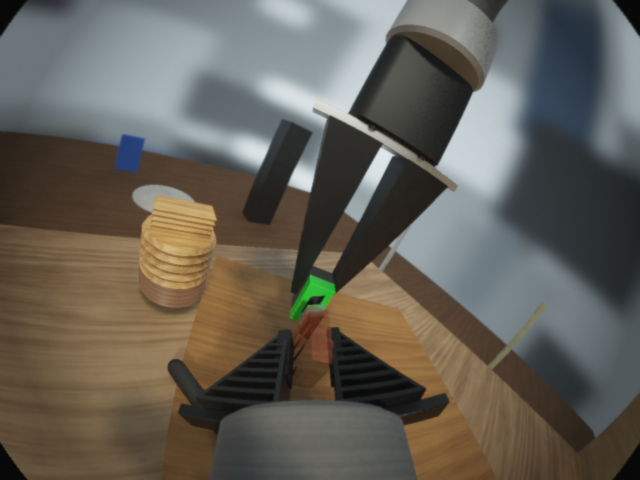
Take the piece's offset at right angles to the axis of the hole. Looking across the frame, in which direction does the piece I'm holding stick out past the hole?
To the left.
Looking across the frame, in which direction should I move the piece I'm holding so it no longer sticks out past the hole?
To the right.
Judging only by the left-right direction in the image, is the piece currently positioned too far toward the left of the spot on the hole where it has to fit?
Yes
